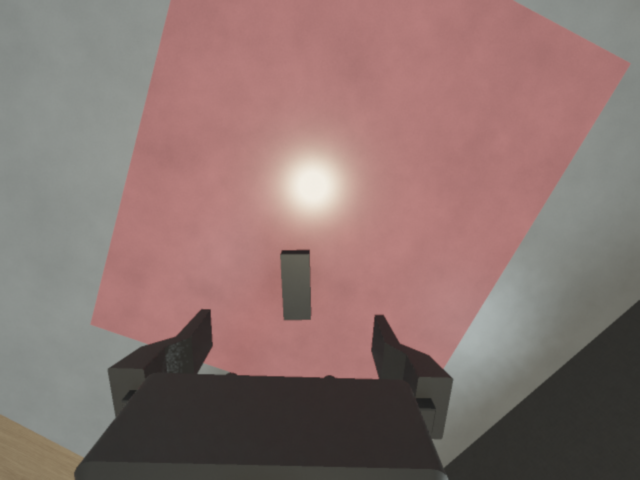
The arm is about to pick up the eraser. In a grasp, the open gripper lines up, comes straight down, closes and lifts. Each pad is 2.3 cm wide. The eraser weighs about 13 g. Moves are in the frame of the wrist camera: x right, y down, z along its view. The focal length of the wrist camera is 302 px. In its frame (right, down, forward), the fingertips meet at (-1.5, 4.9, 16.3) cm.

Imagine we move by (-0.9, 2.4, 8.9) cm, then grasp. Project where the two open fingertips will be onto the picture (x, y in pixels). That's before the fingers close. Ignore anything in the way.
(240, 324) and (343, 328)

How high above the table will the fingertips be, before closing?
1.1 cm

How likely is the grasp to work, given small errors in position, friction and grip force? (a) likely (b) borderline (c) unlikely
b
